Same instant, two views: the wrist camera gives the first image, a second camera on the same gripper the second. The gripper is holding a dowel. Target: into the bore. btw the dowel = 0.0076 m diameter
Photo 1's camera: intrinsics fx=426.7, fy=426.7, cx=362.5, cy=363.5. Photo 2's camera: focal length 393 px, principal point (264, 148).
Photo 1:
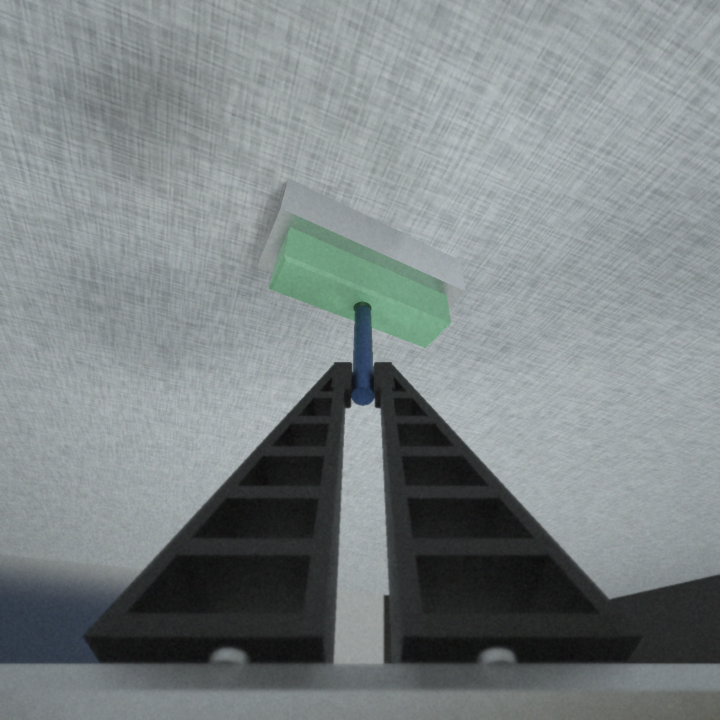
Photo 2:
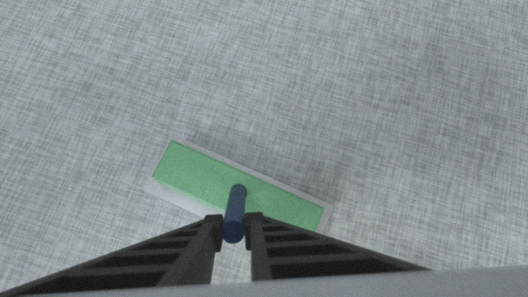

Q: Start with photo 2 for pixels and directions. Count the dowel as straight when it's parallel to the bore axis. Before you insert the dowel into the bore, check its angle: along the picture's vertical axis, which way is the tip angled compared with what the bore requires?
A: Up

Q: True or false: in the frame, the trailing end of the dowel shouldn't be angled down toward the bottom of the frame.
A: True

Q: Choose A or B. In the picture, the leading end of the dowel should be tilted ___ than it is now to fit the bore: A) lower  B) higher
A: A
